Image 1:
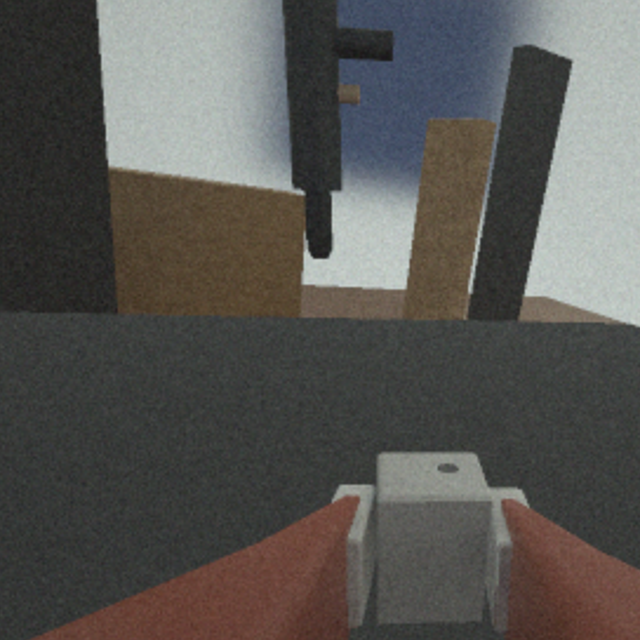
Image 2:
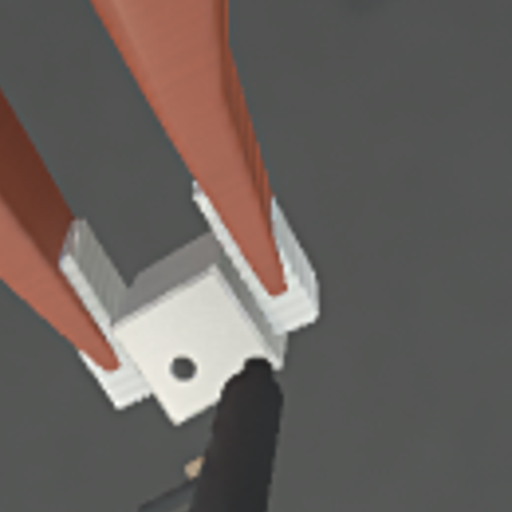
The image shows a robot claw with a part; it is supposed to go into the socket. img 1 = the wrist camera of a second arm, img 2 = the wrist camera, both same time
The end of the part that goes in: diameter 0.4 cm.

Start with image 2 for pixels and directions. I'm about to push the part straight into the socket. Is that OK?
No. Move the part 10.1 mm left and 21.8 mm away from the camera. Then guide it straight in.
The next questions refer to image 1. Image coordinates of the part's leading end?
[320, 257]
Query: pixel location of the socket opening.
[447, 468]
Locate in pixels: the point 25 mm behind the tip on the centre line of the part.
[312, 71]
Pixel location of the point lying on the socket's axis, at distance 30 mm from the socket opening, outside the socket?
[456, 318]
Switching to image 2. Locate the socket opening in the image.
[183, 368]
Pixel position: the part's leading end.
[258, 366]
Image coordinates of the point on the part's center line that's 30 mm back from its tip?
[234, 481]
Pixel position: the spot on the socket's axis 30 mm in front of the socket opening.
[152, 452]
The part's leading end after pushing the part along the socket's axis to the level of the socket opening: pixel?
[280, 265]
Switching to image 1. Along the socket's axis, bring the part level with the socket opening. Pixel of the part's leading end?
[329, 484]
